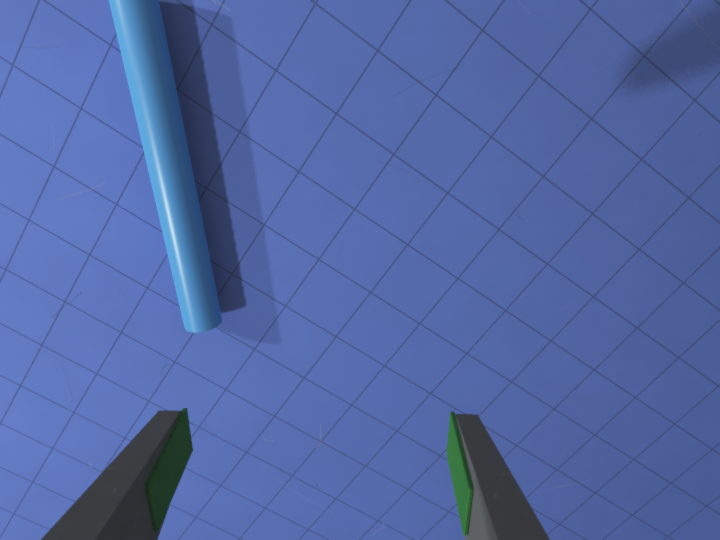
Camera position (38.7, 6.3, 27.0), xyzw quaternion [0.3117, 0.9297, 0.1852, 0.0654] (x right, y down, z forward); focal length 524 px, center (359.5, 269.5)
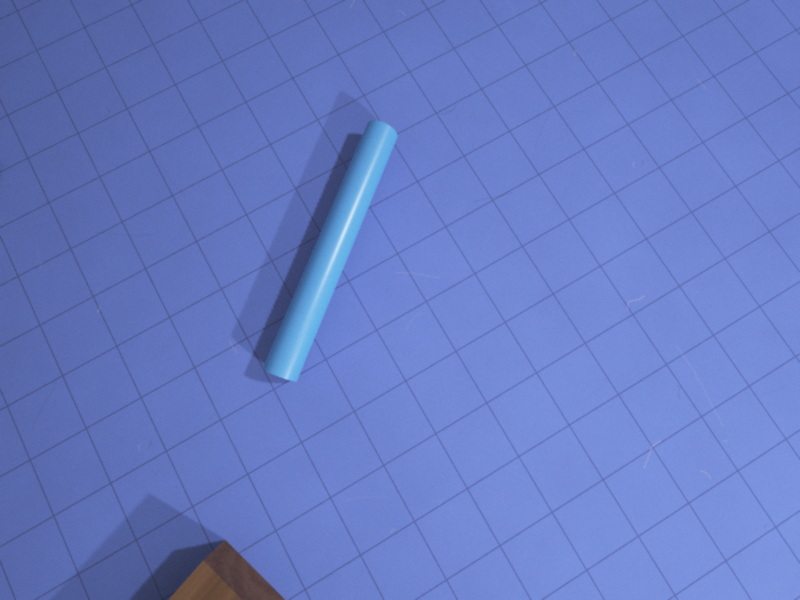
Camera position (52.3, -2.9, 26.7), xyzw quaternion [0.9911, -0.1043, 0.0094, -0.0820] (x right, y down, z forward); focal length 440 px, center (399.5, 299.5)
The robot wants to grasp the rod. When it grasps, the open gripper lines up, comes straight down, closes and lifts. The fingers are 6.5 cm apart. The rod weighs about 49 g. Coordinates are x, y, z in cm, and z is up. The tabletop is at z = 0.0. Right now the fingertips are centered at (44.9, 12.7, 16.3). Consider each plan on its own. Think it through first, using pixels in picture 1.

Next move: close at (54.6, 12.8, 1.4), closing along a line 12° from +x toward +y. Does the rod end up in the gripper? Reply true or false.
Open fingertips: (175, 374) and (240, 297)
Their height above the table: 1.4 cm
Way in: clear.
The fingers overlap it by 0.6 cm from their tips.
They only catch its edge, so the first finger pushes it aside.
Answer: false

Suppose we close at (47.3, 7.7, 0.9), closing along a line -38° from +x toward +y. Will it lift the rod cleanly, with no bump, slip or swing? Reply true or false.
Open fingertips: (180, 183) and (309, 185)
Their height above the table: 0.9 cm
Way in: a finger hits the rod at (164, 177).
Answer: false

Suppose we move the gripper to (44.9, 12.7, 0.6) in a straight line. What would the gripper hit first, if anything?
Path of the gripper's tip: (319, 430) to (342, 232)
Height above the table: 16.3 cm to 0.6 cm
Nothing is in the way.
Answer: Nothing

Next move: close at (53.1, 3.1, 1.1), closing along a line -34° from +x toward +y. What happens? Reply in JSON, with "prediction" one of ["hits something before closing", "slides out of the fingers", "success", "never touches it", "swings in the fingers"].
Open fingertips: (33, 186) and (160, 179)
Their height above the table: 1.1 cm
Way in: a finger hits the rod at (162, 171).
Answer: {"prediction": "hits something before closing"}

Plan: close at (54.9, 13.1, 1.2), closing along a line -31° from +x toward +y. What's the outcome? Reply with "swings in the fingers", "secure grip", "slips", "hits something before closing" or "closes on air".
Open fingertips: (152, 346) and (264, 335)
Their height above the table: 1.2 cm
Way in: clear.
Between the pads: nothing. They close 0.4 cm to the side of it.
Answer: closes on air
